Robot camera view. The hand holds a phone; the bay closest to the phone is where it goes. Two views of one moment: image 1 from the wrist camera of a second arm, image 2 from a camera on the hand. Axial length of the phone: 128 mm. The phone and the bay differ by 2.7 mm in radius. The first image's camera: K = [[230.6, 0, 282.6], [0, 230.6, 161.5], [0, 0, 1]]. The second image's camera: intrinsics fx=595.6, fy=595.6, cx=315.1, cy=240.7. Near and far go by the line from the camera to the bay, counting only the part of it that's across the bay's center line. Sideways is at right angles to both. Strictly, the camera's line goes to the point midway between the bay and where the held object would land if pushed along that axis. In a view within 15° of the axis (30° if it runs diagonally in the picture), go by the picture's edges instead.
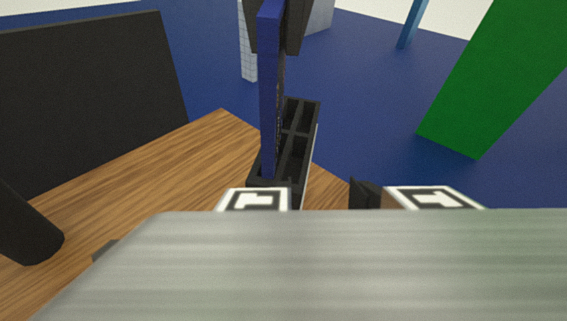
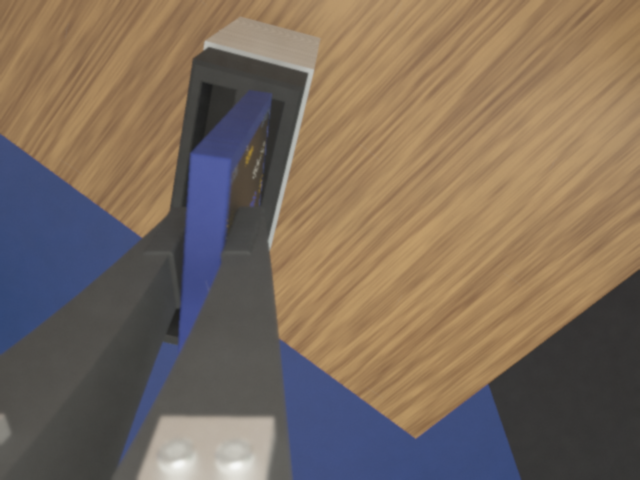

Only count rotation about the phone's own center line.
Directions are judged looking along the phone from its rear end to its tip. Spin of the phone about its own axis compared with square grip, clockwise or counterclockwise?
Clockwise
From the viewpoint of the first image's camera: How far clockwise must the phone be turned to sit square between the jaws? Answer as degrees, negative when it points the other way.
-9
